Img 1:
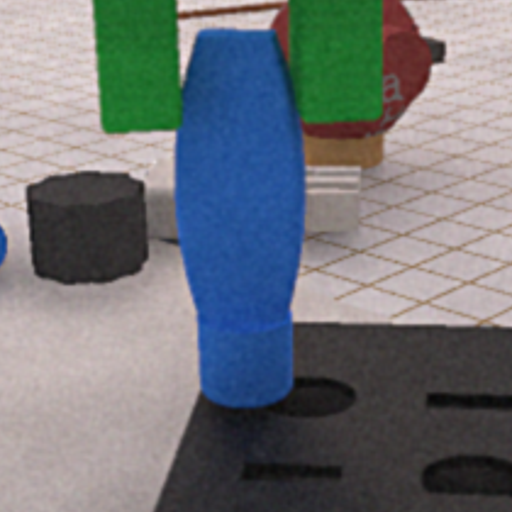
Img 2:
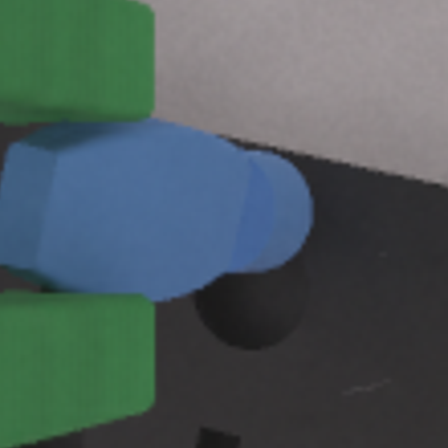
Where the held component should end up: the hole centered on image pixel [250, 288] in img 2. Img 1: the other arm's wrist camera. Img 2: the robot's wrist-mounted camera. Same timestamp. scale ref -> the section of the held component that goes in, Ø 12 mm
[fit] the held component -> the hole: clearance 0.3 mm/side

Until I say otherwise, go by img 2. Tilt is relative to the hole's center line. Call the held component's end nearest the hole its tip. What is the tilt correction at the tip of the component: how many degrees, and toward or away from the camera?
2° away from the camera

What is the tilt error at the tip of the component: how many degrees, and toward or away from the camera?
2° toward the camera

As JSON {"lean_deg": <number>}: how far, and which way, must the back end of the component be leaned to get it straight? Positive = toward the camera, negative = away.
{"lean_deg": 2}

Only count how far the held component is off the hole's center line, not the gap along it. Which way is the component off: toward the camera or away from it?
Toward the camera, 1.6 mm.

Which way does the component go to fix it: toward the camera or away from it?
Away from the camera, 1.6 mm.

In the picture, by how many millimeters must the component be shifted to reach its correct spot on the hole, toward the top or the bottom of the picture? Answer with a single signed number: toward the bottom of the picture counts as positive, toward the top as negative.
+7.8 mm

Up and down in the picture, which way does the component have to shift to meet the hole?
Down
